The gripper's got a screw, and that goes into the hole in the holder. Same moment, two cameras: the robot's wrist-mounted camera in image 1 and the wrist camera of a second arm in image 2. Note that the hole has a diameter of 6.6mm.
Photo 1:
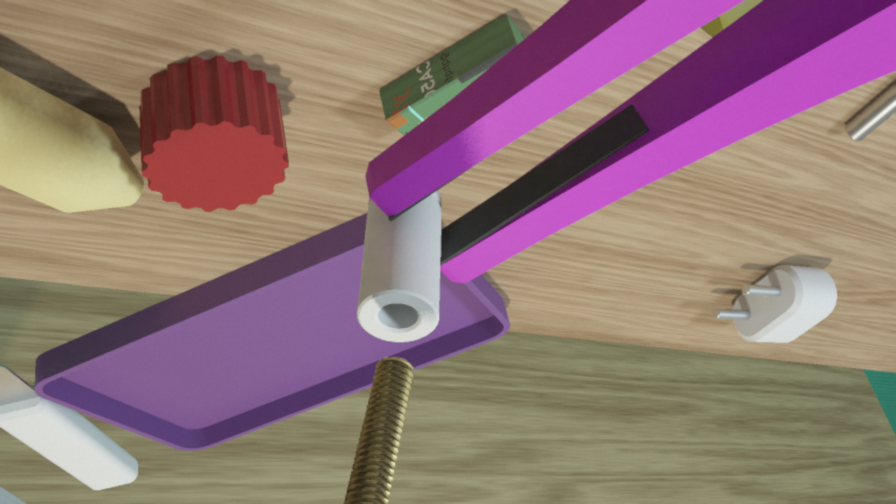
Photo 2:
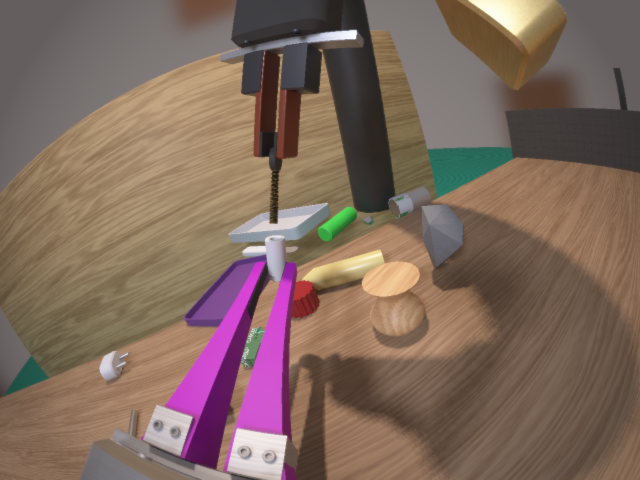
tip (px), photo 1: (395,367)
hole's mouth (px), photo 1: (397,318)
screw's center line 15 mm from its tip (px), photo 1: (376,452)
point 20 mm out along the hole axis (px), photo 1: (391,425)
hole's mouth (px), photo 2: (274,238)
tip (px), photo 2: (273,223)
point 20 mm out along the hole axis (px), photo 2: (272,207)
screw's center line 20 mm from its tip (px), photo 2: (274,191)
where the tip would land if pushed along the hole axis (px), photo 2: (274,238)
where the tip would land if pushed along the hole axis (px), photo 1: (398,317)

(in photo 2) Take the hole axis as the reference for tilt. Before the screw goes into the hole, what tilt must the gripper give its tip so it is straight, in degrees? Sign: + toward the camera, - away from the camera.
-4°

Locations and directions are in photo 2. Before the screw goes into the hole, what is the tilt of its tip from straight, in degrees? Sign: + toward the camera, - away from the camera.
+4°

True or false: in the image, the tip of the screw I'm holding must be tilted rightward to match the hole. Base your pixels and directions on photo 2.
True

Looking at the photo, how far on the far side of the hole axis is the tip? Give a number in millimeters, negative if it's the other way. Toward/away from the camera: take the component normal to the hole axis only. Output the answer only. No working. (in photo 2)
-0.2
